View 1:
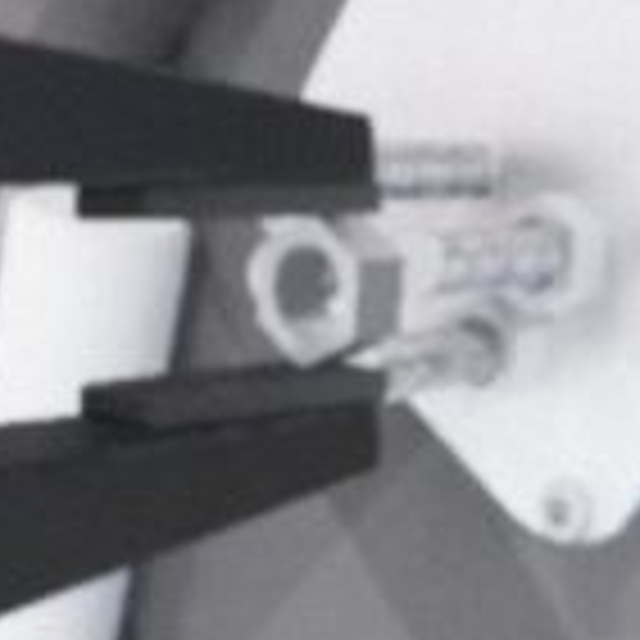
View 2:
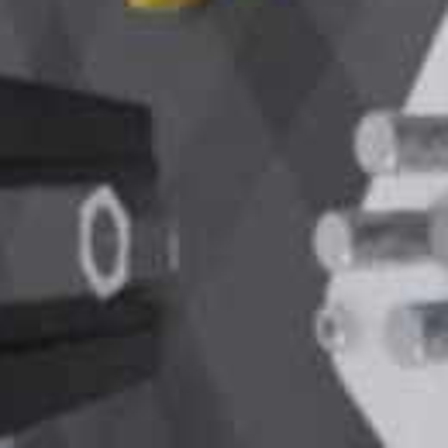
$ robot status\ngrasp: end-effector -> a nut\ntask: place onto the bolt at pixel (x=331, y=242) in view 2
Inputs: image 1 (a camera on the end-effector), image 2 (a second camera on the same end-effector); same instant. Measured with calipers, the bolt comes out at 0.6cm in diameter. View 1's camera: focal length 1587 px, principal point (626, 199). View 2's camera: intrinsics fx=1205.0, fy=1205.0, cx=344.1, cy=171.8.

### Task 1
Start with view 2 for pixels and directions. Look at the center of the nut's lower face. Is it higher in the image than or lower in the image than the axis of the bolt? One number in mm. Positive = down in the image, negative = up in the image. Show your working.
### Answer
Leading end at (153, 238), bolt at (331, 242)
Gap along the axis ≈ 14.8 mm
Pushed straight on, it lands at (283, 231)
Its miss has a component of 13.6 px up in the image
Scale that way ≈ 10.04 px/mm
Offset = 13.6 / 10.04 = 1.4 mm
So: -1.4
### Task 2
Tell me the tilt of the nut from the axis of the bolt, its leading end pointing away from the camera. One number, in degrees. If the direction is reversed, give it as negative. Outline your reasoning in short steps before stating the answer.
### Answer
If it were straight, the nut would be seen about 63° from end-on
It's seen about 63° from end-on
Its back end leans 63 - 63 = 0°
So: 0
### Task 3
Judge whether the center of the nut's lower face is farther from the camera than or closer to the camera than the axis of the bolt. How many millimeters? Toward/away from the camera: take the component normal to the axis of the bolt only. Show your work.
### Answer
View 2: leading end at (153, 238), bolt at (331, 242)
View 1: leading end at (358, 286), bolt at (412, 263)
Let g be the gap along the axis, d the offset away from view 2's camera, and s the offset downward in view 2
s ≈ -1.4 mm
In view 2 it looks 16.9 mm out along the axis: 0.82 g + 0.58 d = 16.9
In view 1 it looks 4.1 mm out along the axis: 0.69 g - 0.73 d = 4.1
Solving: g = 14.7 mm, d = 8.3 mm
So: 8.3 mm farther
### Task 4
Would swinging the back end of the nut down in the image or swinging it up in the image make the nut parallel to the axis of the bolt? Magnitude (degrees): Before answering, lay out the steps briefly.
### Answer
Leading end at (153, 238)
10 mm back along its center line: (53, 244)
If it were straight, that would be at (53, 244)
The difference has a component of 0.0 px up in the image
At about 11.07 px/mm, that's 0.0 / 11.07 = 0.0 mm
Its back end leans asin(0.0 / 10) = 0° that way
So: 0°
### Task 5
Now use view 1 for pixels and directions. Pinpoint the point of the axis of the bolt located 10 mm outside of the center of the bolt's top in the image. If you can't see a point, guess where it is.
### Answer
(325, 270)
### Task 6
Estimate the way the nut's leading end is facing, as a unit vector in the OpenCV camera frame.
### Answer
[0.58, -0.02, 0.81]
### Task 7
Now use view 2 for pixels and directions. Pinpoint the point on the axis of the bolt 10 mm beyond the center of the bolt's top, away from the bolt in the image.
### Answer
(242, 248)
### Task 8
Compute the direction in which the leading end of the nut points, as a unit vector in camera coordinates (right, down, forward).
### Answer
[0.81, -0.02, 0.59]
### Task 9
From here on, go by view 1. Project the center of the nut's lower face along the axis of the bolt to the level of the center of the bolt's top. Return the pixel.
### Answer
(490, 274)
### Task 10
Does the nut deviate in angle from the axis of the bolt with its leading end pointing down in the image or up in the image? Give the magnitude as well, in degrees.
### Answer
0°
